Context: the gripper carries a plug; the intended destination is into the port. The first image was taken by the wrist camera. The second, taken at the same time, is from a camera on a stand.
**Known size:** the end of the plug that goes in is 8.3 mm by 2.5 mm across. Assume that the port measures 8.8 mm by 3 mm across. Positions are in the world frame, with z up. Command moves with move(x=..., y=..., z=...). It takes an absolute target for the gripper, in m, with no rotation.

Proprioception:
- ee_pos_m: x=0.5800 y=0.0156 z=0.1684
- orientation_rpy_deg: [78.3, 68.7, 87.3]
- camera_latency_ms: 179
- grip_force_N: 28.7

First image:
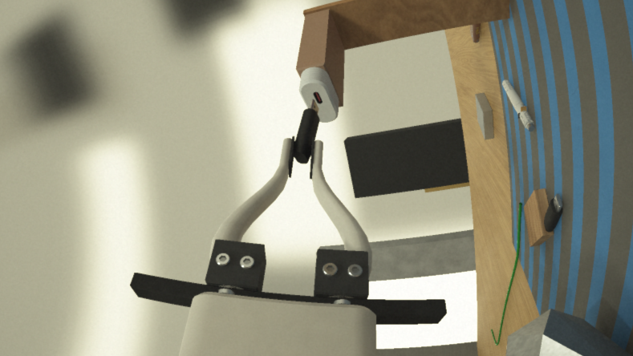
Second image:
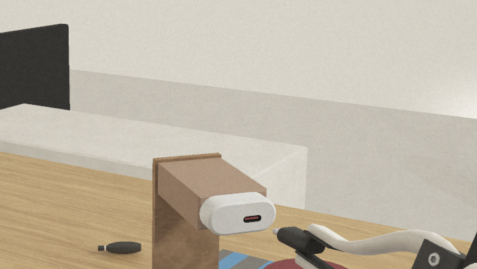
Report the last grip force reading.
28.7 N
